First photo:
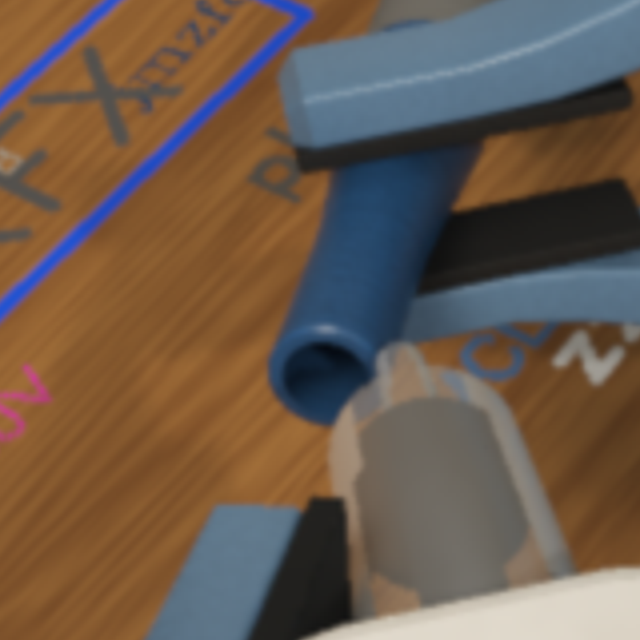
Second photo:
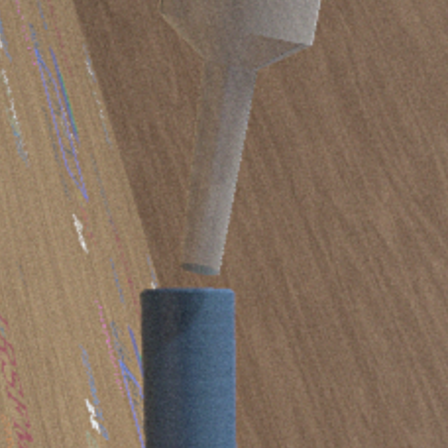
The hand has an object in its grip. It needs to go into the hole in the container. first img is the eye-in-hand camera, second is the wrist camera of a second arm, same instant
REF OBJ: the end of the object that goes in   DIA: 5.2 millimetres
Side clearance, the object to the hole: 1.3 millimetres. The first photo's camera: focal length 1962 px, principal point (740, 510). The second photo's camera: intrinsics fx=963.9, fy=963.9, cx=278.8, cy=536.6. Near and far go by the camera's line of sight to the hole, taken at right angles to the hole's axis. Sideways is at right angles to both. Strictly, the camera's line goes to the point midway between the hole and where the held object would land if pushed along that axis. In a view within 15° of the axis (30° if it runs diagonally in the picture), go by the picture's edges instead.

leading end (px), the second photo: (199, 269)
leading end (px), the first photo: (400, 365)
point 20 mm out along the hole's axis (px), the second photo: (183, 95)
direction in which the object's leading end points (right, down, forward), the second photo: [-0.19, 0.87, 0.46]
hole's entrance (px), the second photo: (187, 289)
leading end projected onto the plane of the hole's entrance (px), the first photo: (403, 354)
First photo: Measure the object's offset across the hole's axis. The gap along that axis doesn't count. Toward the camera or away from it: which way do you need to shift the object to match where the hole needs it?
Away
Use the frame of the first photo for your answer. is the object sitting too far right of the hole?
yes
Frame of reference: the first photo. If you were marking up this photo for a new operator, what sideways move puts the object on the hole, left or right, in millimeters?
Left, 5.6 mm
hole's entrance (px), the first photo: (326, 379)
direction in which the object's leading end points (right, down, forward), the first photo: [-0.24, -0.38, 0.89]
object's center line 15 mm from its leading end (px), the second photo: (222, 113)
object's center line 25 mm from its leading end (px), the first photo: (429, 468)
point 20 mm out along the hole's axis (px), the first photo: (282, 512)
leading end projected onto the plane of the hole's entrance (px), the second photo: (199, 287)
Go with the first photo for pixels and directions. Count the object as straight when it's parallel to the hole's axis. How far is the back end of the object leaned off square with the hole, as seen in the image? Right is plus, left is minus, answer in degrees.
9°
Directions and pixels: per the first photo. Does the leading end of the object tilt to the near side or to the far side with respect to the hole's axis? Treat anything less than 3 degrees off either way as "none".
far side
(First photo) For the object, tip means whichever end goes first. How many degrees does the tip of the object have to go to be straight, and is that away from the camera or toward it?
17°, toward the camera
